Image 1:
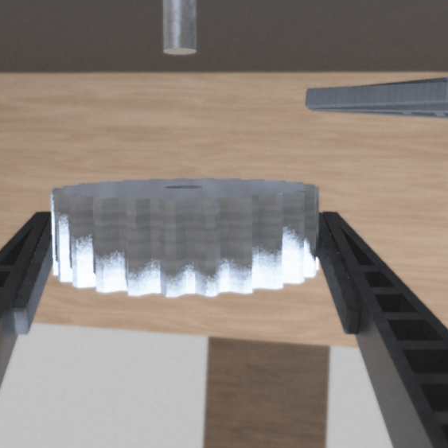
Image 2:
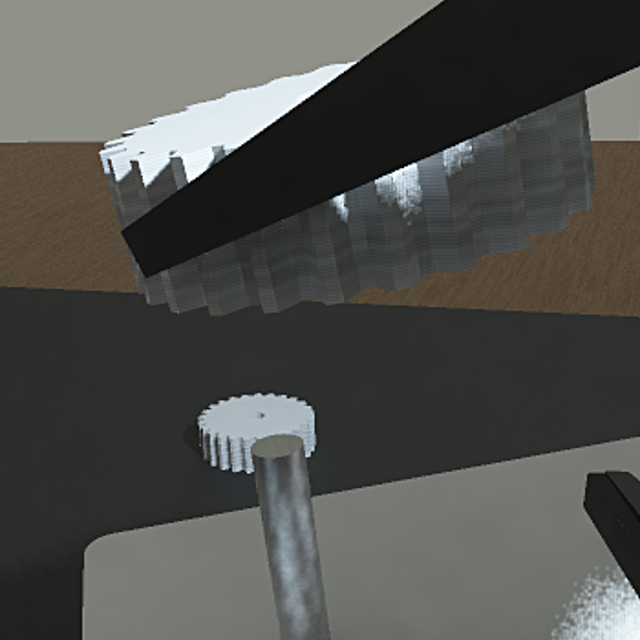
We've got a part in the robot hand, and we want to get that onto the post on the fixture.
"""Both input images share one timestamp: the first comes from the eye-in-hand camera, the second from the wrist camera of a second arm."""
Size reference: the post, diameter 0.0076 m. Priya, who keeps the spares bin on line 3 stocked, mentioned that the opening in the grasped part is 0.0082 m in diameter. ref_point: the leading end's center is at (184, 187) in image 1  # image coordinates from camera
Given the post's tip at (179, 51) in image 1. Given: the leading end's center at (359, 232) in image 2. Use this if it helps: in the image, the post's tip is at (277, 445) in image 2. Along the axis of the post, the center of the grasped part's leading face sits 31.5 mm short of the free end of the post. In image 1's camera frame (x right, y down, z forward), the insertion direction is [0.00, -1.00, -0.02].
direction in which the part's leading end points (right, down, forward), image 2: [0.23, 0.89, 0.40]
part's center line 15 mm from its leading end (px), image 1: (185, 258)
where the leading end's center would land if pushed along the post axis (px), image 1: (184, 34)

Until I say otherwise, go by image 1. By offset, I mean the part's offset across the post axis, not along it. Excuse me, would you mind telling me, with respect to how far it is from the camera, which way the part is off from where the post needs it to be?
Too near the camera

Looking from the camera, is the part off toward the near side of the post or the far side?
Near side

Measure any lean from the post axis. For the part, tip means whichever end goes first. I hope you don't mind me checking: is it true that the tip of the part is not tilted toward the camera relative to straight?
No

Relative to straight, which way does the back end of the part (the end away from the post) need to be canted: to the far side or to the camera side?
Camera side

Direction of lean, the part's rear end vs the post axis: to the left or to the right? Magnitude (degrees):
right, 1°

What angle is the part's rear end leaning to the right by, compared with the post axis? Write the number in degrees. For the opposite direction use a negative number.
1
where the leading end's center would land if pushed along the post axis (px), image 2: (383, 465)

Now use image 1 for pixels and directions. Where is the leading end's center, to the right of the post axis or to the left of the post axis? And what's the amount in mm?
right, 1 mm

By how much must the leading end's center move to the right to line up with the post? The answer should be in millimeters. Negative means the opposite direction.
-1
